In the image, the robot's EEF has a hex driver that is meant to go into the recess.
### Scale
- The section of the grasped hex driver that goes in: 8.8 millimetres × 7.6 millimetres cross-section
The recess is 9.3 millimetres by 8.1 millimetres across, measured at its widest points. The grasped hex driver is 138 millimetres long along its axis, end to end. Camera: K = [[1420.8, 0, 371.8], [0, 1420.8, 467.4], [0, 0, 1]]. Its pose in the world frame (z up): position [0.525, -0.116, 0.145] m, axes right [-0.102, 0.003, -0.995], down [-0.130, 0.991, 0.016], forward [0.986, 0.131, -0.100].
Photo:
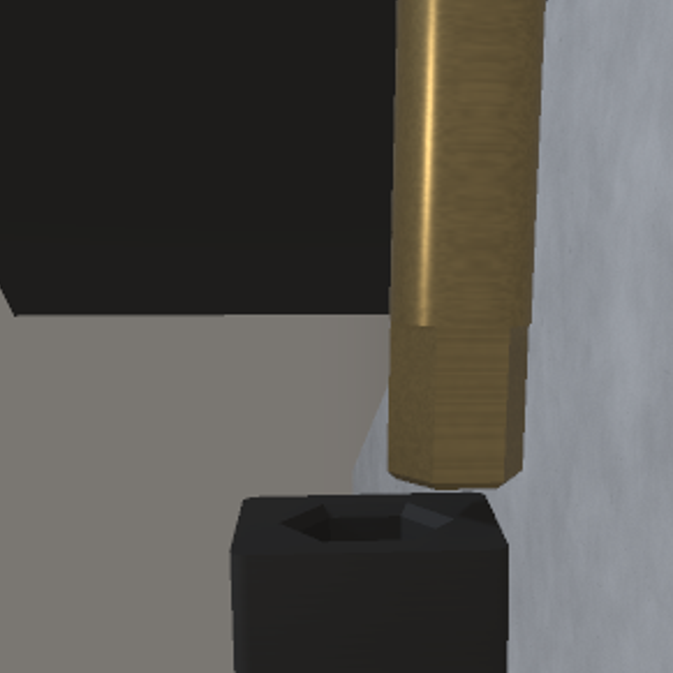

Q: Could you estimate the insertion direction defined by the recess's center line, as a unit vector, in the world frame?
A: [0.08, 1.00, -0.02]
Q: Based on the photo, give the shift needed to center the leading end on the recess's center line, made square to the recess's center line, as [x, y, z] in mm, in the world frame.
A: [-0.7, 0.2, 5.7]
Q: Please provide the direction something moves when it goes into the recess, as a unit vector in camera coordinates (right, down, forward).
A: [0.02, 0.98, 0.21]
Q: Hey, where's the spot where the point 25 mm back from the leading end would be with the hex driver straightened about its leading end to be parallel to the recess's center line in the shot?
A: (453, 69)
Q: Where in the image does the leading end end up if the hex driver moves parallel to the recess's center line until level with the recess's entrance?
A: (455, 514)
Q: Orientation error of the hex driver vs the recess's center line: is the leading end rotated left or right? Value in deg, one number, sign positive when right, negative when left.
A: -2.2
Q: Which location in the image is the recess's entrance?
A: (366, 521)
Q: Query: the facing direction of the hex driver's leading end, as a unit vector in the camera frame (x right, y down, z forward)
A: [-0.02, 0.98, 0.20]
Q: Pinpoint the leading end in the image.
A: (455, 478)
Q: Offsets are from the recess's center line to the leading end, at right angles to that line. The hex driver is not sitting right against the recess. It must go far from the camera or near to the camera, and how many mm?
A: Near to the camera, by 1.5 mm.
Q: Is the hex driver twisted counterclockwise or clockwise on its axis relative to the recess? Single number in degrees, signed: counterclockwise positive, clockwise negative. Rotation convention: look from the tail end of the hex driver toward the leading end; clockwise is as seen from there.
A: +7.1
